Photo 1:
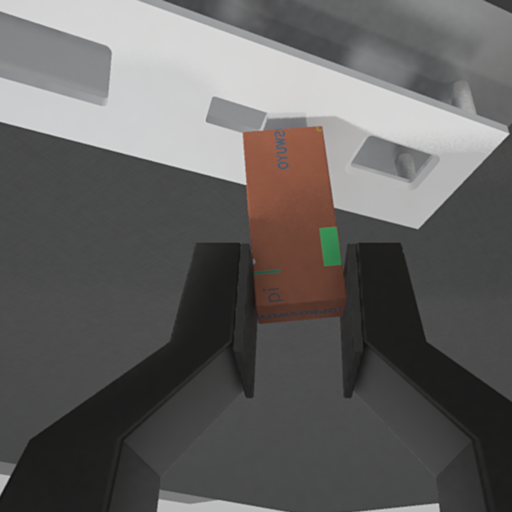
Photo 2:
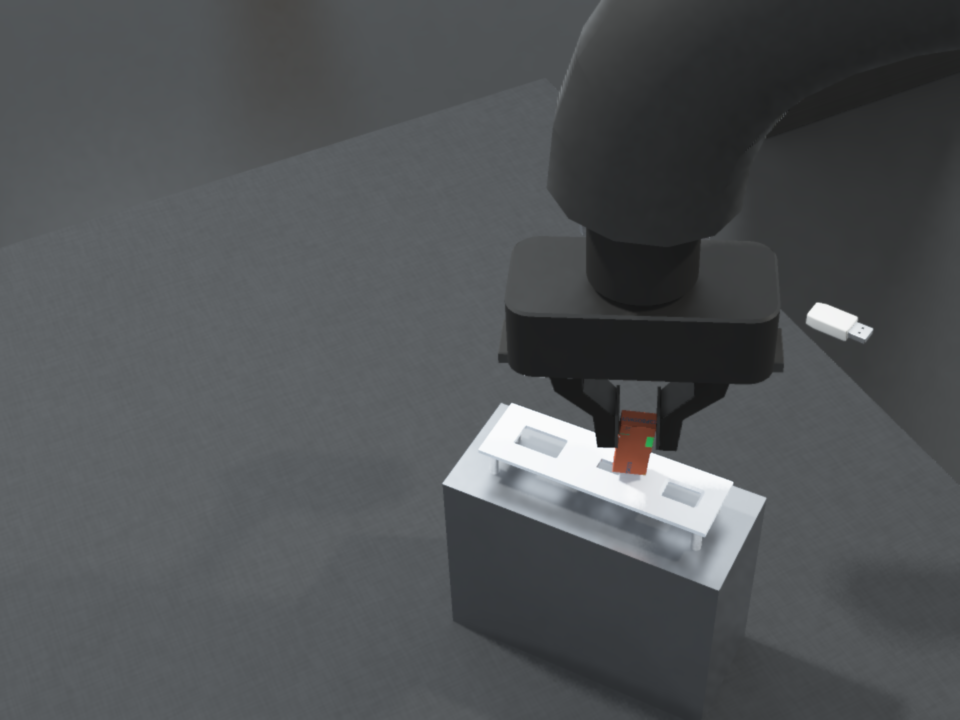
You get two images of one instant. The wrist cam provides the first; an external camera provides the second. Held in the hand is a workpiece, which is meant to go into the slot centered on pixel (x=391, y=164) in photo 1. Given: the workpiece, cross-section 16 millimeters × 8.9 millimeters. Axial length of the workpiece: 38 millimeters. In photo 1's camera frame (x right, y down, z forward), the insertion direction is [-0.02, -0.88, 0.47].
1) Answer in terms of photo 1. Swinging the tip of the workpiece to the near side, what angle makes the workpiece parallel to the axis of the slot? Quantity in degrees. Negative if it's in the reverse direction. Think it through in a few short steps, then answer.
If it were straight, the workpiece would be seen about 43° from end-on
It's seen about 51° from end-on
Its tail end leans 51 - 43 = 8° to the far side, so its tip points to the near side
Answer: -8
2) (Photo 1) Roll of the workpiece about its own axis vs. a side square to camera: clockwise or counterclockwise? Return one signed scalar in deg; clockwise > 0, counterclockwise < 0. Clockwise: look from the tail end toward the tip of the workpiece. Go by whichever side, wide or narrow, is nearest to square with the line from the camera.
3
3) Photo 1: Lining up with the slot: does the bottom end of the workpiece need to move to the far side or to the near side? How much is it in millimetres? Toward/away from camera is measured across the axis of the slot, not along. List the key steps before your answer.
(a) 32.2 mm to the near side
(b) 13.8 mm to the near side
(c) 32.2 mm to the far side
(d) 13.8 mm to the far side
Photo 1: tip at x=283, y=143, slot at x=391, y=164
Photo 2: tip at x=629, y=466, slot at x=681, y=492
Let g be the gap along the axis, d the offset away from photo 1's camera, and s the offset to the right in photo 1
s ≈ -23.1 mm
In photo 1 it looks -8.5 mm out along the axis: 0.72 g + 0.69 d + 0.09 s = -8.5
In photo 2 it looks 9.8 mm out along the axis: 0.66 g - 0.74 d + 0.14 s = 9.8
Solving: g = 4.3 mm, d = -13.8 mm
Answer: d
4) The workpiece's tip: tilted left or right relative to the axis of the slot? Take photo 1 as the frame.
Left
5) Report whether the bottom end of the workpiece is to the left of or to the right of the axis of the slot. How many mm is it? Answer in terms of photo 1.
Left, 23.1 mm
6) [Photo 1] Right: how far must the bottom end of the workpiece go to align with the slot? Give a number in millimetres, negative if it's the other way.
23.1
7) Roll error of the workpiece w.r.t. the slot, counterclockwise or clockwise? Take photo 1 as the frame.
Counterclockwise
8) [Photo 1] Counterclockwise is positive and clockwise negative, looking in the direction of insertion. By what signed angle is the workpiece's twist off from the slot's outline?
+22°
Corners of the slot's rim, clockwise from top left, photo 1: x=369, y=138, x=435, y=159, x=411, y=187, x=349, y=169
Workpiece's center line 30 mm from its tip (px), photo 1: x=297, y=274
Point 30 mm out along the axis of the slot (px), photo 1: x=407, y=274
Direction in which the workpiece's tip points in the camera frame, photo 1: [-0.10, -0.93, 0.35]
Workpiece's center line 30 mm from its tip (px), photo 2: x=637, y=429
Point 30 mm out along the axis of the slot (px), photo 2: x=685, y=449
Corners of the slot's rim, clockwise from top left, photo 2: x=668, y=479, x=702, y=491, x=694, y=506, x=660, y=493
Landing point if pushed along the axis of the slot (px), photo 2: x=629, y=472
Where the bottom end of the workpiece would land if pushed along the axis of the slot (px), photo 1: x=282, y=128
